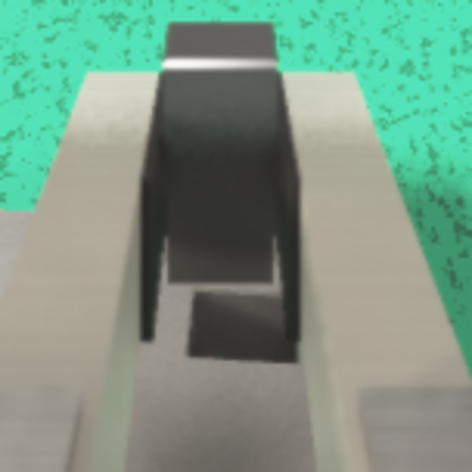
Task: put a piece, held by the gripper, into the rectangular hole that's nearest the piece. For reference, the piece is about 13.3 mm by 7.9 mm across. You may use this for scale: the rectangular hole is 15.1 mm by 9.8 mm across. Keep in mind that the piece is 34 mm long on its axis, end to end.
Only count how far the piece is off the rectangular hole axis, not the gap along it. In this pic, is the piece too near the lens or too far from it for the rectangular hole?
Too near
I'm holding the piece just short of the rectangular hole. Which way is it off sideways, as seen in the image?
Left.
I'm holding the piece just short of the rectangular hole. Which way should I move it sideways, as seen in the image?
Right.
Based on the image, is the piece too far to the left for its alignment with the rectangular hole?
Yes
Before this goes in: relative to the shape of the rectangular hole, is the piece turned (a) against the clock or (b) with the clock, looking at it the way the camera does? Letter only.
a
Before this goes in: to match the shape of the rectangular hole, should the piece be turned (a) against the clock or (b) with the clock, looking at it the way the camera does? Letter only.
b
